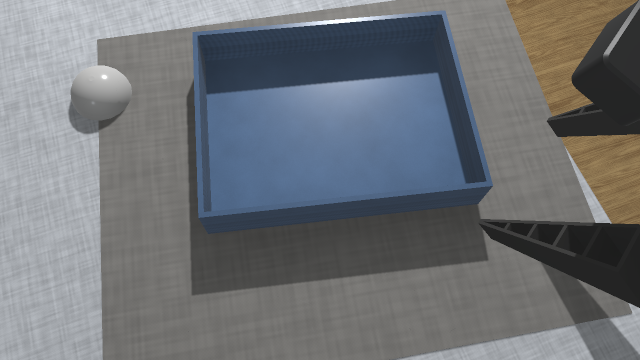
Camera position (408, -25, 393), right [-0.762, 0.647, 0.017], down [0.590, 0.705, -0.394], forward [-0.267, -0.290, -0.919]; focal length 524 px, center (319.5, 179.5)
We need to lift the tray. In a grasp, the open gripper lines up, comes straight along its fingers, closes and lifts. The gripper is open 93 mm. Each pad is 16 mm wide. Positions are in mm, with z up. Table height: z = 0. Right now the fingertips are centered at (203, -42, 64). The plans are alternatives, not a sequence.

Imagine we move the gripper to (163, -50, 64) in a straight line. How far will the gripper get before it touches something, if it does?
All the way

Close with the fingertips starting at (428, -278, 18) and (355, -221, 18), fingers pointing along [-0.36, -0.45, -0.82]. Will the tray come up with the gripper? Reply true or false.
false

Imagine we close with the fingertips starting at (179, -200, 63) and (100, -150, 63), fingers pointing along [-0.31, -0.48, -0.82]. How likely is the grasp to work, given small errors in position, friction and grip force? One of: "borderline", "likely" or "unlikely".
unlikely

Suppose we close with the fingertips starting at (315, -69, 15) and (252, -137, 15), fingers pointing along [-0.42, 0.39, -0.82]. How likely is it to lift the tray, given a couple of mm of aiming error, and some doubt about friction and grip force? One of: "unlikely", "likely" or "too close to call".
likely

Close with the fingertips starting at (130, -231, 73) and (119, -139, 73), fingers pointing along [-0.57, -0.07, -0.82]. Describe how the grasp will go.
The fingers miss it, and close on air.

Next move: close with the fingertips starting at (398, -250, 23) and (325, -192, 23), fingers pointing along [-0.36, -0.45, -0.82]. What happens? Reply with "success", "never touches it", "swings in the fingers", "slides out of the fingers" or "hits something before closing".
success

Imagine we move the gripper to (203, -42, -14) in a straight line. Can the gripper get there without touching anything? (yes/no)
no

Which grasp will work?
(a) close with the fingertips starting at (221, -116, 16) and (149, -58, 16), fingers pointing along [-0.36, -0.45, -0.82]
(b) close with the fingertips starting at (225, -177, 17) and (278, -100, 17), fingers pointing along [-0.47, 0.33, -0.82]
(a)

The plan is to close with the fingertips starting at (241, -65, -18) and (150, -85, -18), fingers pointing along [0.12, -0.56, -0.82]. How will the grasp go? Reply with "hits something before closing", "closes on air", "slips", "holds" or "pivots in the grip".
hits something before closing
